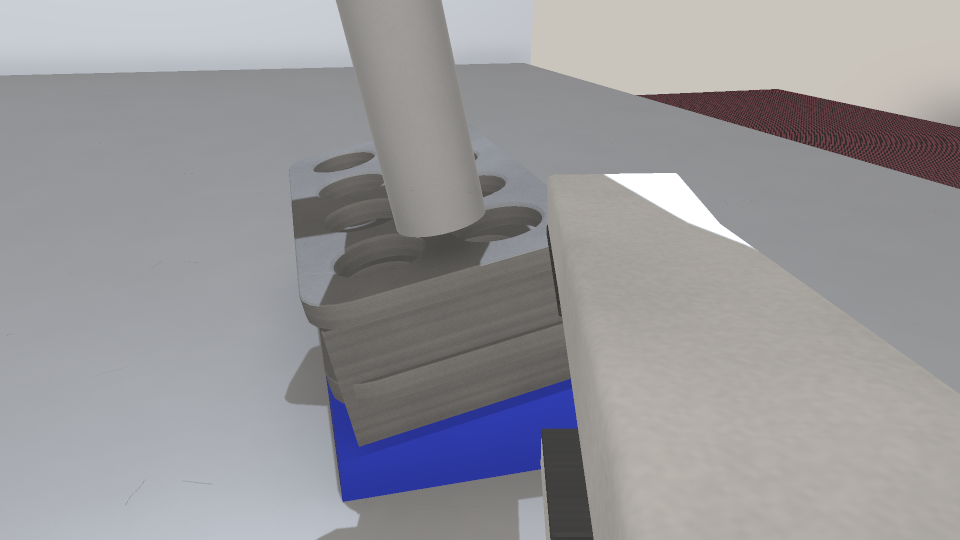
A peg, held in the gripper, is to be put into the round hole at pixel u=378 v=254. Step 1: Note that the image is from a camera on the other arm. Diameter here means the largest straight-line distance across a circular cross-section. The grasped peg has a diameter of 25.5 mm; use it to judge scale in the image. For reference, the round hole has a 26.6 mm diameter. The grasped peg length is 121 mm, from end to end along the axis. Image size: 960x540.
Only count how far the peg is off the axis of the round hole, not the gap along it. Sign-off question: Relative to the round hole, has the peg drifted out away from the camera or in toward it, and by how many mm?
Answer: In toward the camera, 5.1 mm
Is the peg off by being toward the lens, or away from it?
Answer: Toward the lens, 5.1 mm.
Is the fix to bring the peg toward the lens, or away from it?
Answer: Away from the lens, 5.1 mm.
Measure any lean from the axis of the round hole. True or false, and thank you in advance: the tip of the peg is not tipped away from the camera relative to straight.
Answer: True
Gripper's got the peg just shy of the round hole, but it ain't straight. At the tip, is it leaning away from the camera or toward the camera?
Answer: Toward
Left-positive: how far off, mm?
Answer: -19.8 mm
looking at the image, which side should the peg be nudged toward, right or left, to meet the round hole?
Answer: left
